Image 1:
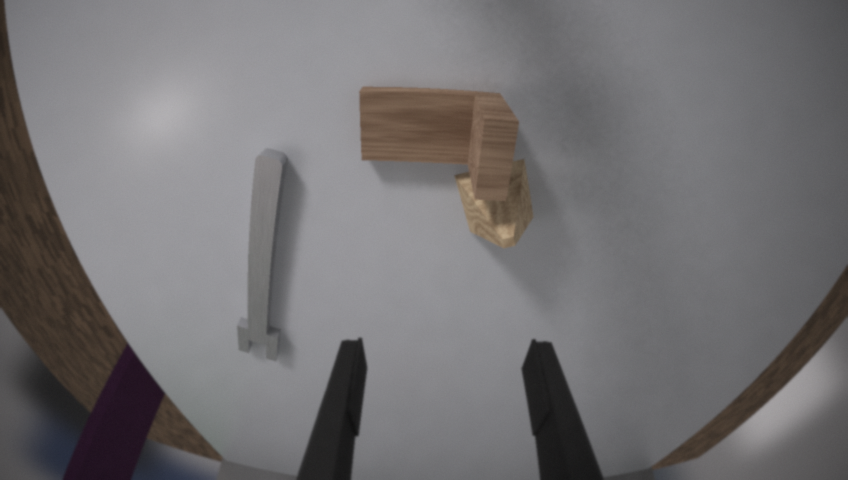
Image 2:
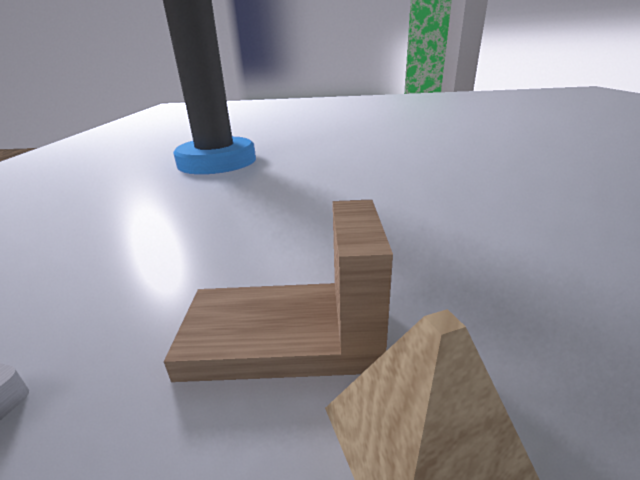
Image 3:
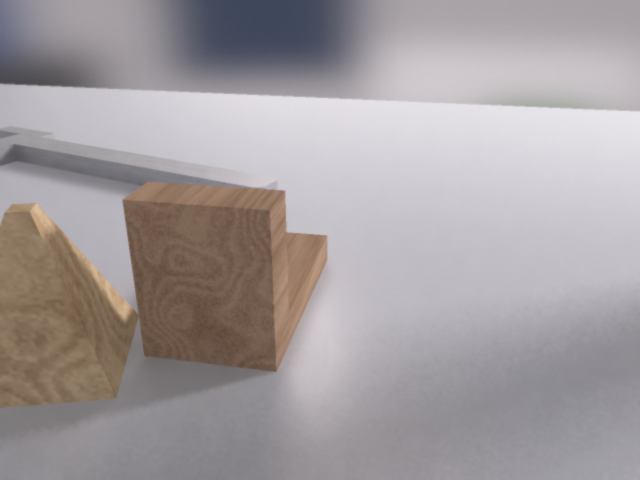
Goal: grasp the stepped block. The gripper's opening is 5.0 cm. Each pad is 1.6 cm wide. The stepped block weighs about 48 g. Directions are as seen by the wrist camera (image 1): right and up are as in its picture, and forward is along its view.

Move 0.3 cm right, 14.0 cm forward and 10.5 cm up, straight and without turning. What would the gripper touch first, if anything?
The stepped block

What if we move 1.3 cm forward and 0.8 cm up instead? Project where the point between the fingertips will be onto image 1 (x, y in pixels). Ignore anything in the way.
(444, 322)

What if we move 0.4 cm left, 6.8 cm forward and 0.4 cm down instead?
(429, 320)

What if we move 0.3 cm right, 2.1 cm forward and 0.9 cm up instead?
(451, 313)
